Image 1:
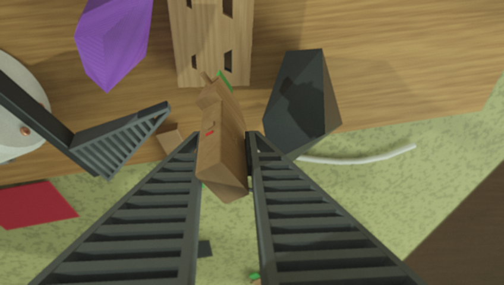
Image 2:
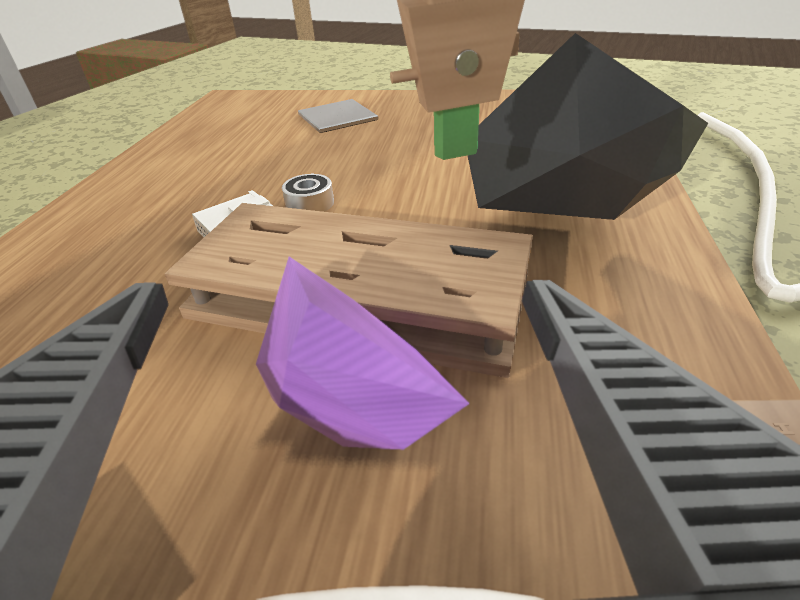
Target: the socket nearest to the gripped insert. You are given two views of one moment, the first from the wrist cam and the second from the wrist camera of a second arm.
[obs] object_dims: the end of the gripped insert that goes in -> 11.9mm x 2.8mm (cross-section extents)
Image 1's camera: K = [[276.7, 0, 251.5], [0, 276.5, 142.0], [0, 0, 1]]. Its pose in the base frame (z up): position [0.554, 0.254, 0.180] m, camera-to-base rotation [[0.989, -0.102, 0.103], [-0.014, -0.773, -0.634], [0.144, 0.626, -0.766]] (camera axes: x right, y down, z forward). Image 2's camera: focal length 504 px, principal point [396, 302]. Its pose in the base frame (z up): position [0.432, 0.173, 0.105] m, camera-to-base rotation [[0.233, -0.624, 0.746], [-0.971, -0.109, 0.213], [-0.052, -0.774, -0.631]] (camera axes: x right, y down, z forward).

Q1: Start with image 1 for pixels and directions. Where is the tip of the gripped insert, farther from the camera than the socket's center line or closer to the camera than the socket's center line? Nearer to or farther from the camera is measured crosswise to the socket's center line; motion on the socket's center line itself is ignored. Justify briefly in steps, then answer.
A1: Image 1: tip at [223, 79], socket at [228, 61]
Image 2: tip at [458, 154], socket at [472, 252]
Let g be the gap along the axis, d the offset away from image 1's camera, and s the offset to the right in image 1
s ≈ -4.0 mm
In image 1 it looks 8.2 mm out along the axis: 0.39 g + 0.92 d + 0.03 s = 8.2
In image 2 it looks 24.9 mm out along the axis: 0.83 g + 0.55 s = 24.9
Solving: g = 32.7 mm, d = -4.8 mm
Final answer: closer
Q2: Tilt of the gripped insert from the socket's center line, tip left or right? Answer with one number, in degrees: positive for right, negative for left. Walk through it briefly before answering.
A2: Tip at [223, 79]
50 mm back along its center line: [223, 141]
If it were straight, that would be at [232, 141]
The difference has a component of 9.3 px left
At about 2.73 px/mm, that's 9.3 / 2.73 = 3.4 mm
Its tail end leans asin(3.4 / 50) = 4° that way, so its tip points right
Final answer: +4
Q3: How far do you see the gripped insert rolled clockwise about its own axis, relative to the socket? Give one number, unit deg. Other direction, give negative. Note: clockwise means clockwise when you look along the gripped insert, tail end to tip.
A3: -32
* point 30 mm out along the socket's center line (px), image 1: [232, 84]
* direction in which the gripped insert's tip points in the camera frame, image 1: [-0.08, -0.63, 0.77]
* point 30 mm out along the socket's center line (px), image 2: [476, 157]
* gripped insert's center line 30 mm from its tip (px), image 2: [460, 27]
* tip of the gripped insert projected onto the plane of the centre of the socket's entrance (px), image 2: [455, 258]
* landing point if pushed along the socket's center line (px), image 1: [220, 55]
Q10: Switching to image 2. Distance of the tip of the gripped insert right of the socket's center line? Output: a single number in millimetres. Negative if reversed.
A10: -4.9
